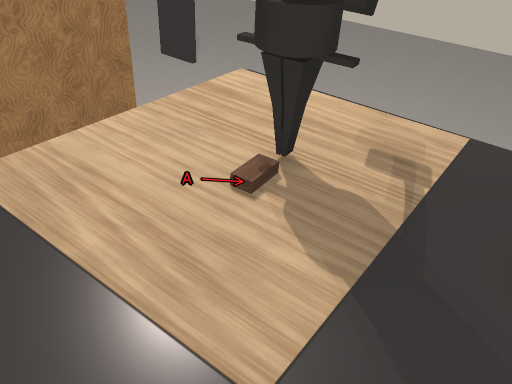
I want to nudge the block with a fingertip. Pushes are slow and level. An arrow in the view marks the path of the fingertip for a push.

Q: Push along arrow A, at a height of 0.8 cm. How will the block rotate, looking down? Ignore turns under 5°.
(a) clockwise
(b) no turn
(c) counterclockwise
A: c
